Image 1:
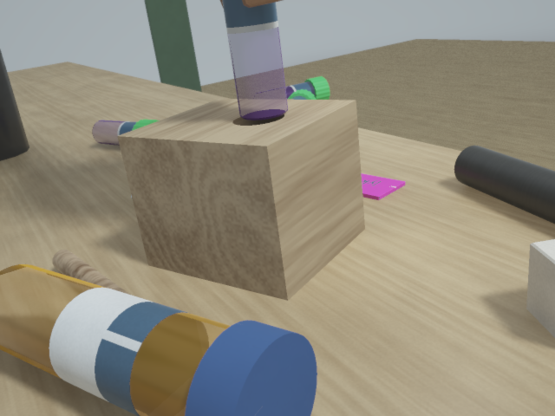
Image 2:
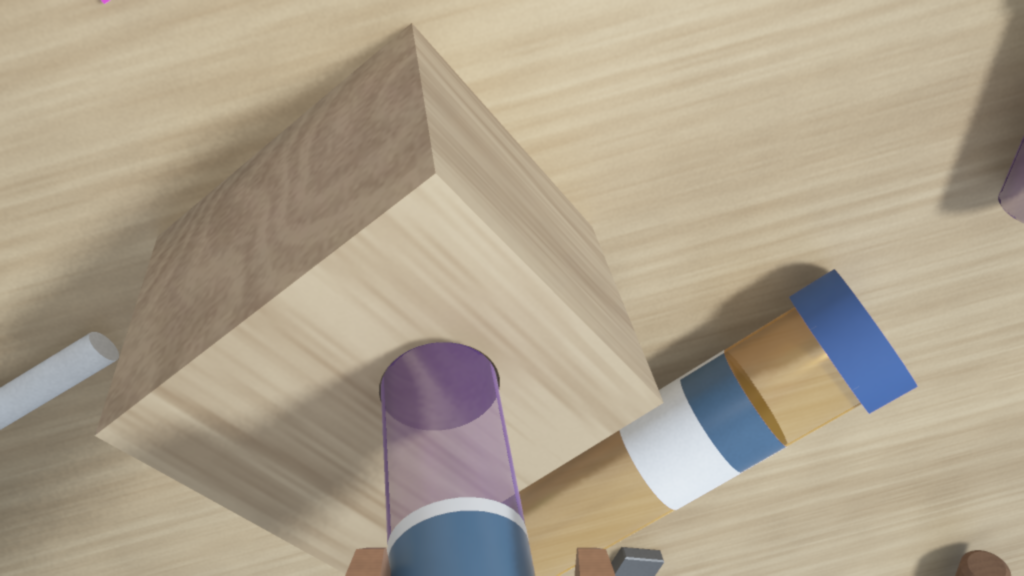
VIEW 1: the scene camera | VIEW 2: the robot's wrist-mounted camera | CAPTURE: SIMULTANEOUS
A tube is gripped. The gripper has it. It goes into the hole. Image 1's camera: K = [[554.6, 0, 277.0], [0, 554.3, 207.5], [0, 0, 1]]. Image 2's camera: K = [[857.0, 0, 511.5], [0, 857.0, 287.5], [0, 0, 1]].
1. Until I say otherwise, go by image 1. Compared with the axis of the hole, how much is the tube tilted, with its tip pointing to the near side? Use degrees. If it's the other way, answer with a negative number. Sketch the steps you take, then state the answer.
If it were straight, the tube would be seen about 78° from end-on
It's seen about 78° from end-on
Its back end leans 78 - 78 = 0°
So: 0

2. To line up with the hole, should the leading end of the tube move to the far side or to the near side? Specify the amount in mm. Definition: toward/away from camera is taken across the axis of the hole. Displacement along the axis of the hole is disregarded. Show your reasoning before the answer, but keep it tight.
Image 1: tip at (264, 114), hole at (258, 118)
Image 2: tip at (438, 381), hole at (440, 388)
Let g be the gap along the axis, d the offset away from image 1's camera, and s the offset to the right in image 1
s ≈ 2.5 mm
In image 1 it looks 1.3 mm out along the axis: 0.98 g + 0.22 d = 1.3
In image 2 it looks -0.1 mm across the axis (right is positive): -0.95 d + 0.3 s = -0.1
Solving: g = 1.1 mm, d = 0.9 mm
So: 0.9 mm to the near side

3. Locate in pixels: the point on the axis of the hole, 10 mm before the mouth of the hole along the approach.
(255, 93)

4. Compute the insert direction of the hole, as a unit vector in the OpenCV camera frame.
[0.12, 0.92, 0.38]

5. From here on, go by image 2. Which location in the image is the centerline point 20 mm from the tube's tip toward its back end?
(449, 474)

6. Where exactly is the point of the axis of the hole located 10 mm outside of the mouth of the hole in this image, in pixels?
(445, 431)

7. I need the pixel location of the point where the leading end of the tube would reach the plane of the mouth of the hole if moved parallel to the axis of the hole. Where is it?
(438, 377)

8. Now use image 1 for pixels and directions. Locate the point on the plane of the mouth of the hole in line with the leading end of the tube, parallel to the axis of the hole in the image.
(264, 117)
